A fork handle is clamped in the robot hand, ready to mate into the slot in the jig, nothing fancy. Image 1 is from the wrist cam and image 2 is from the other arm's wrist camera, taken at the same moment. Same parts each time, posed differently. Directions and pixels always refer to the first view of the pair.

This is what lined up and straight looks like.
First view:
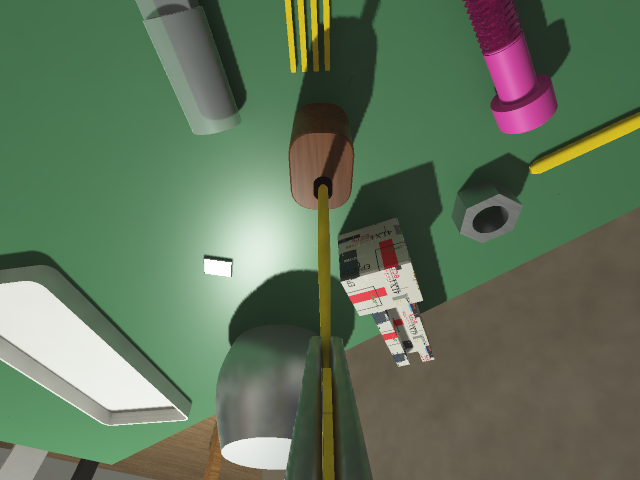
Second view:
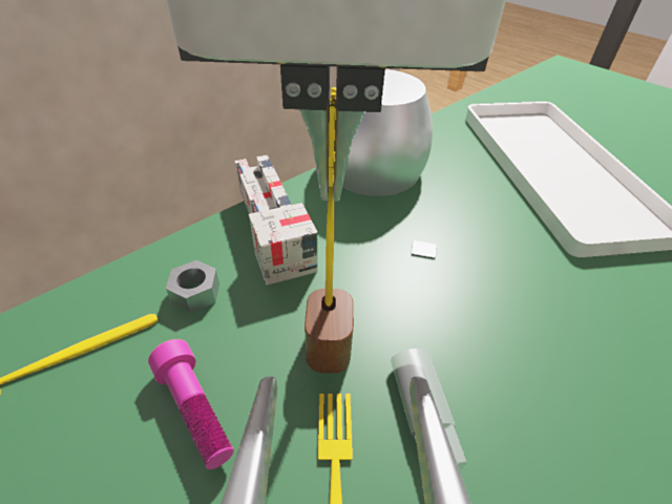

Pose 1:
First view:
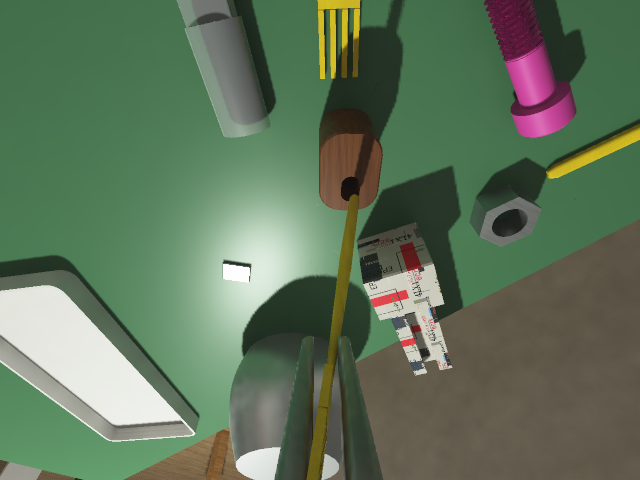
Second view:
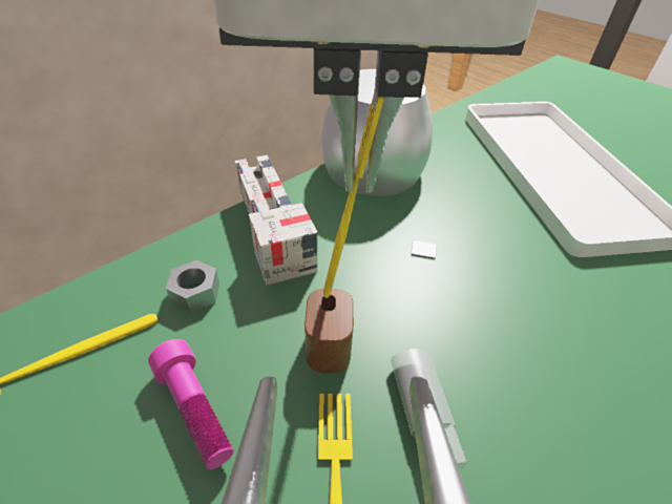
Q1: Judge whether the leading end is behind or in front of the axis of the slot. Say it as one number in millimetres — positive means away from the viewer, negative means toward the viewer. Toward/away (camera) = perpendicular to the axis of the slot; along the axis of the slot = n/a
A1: 3
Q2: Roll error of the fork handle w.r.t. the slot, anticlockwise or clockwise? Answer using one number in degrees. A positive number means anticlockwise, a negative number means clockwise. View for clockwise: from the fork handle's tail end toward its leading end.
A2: 0
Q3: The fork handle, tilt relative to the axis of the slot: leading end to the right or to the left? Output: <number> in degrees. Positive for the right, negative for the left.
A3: 9
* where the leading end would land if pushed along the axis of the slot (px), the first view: (353, 194)
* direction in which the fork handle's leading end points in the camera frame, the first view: [0.16, -0.60, 0.79]

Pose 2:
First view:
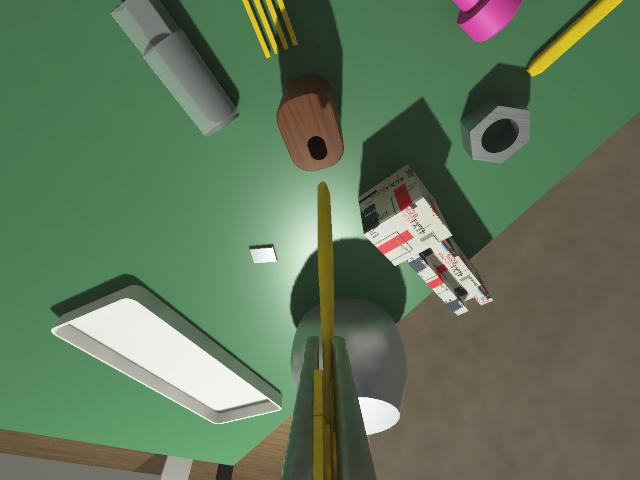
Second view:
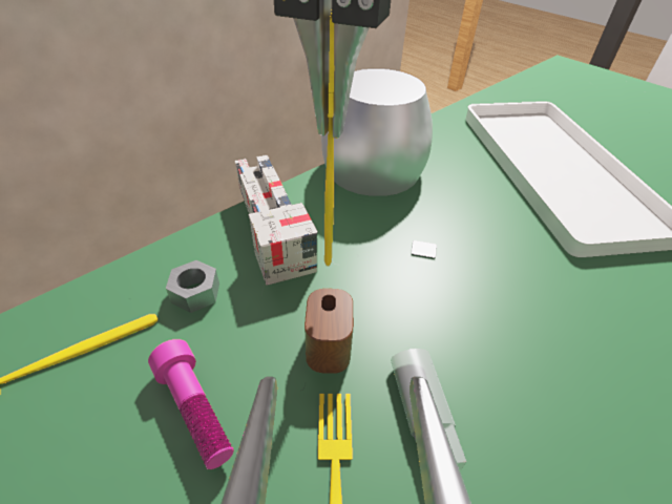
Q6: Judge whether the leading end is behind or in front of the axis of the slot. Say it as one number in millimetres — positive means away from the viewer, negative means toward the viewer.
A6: 7
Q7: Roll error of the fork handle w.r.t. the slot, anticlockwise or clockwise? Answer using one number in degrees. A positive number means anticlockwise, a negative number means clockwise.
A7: 0
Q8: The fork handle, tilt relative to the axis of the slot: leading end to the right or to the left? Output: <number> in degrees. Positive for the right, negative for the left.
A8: -1
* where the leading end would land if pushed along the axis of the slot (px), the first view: (323, 159)
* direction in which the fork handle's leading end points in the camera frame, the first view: [-0.01, -0.67, 0.75]

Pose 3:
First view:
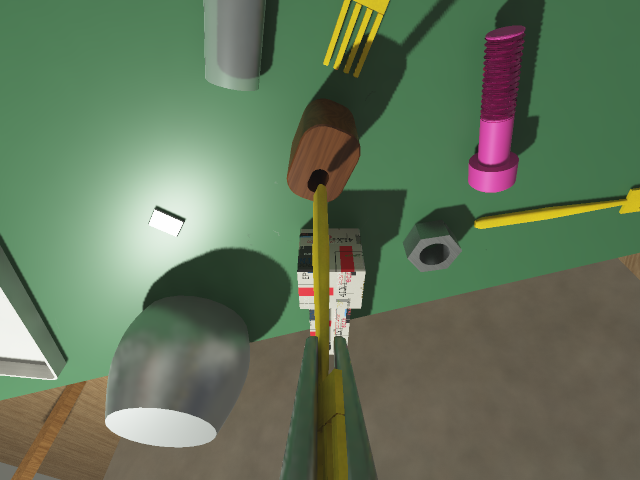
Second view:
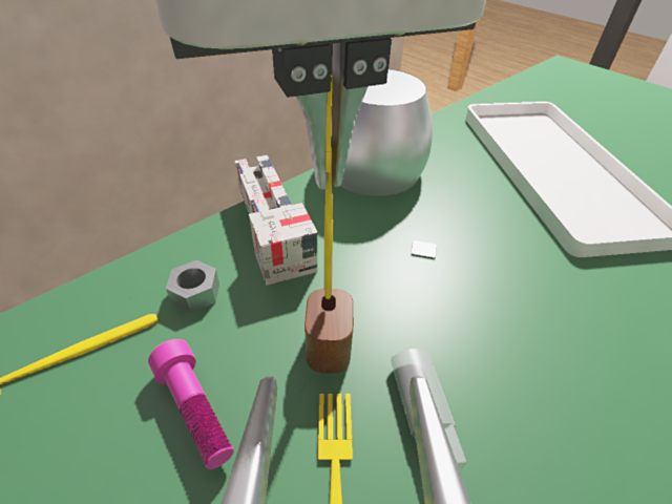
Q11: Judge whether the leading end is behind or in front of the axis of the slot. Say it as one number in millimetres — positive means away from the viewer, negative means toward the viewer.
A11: -1
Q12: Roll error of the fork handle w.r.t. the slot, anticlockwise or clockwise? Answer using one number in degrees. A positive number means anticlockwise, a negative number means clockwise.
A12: 0
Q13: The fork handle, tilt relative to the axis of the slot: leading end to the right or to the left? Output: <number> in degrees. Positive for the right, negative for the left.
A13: 0
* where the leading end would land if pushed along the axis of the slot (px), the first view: (319, 179)
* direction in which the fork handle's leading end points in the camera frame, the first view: [-0.01, -0.65, 0.76]
